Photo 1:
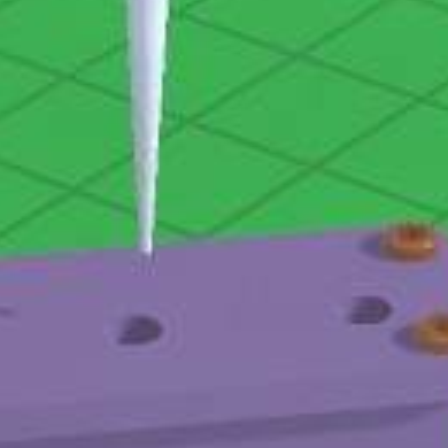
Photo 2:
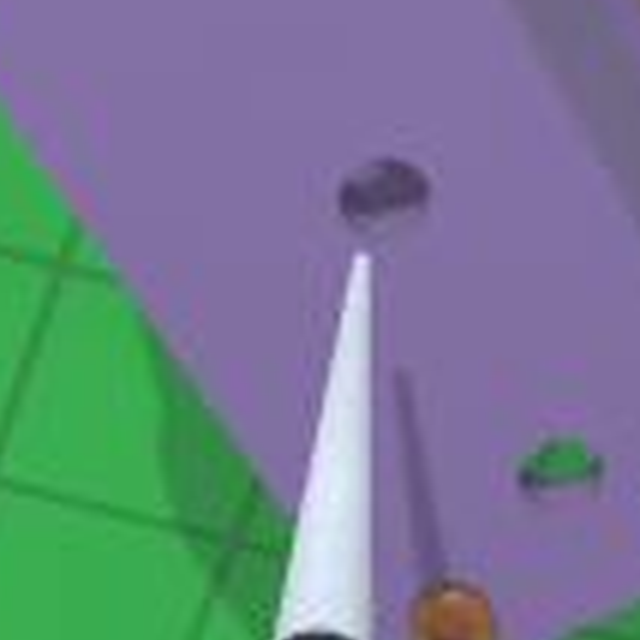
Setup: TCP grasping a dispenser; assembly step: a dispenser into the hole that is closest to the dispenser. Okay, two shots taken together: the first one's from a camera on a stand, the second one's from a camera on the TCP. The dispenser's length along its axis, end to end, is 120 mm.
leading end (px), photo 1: (145, 251)
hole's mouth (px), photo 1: (133, 329)
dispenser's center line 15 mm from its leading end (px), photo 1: (146, 119)
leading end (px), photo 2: (362, 261)
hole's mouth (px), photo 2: (384, 200)
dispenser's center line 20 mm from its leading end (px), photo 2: (343, 441)
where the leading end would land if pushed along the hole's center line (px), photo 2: (360, 188)
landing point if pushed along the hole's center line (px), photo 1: (147, 324)
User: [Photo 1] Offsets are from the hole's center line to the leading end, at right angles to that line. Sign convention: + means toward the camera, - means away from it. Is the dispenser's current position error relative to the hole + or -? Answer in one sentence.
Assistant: The error is -.
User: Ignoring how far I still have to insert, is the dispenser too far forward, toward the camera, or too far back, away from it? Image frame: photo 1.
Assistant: It's too far back.
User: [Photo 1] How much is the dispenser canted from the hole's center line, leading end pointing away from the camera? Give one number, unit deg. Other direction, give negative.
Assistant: -3.3
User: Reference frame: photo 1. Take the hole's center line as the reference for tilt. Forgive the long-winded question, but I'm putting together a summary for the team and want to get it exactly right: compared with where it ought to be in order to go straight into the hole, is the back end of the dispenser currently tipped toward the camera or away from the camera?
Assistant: Away
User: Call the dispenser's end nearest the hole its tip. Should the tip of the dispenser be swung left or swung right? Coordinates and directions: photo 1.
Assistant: It should be swung right.
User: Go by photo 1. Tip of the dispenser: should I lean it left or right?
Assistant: Right.
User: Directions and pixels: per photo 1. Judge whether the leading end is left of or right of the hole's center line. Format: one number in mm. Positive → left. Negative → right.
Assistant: -1.4
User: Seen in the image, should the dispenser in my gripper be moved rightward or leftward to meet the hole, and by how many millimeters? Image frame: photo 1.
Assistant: Leftward, 1.4 mm
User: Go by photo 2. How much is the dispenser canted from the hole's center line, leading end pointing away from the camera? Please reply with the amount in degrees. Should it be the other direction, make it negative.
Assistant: 0.3
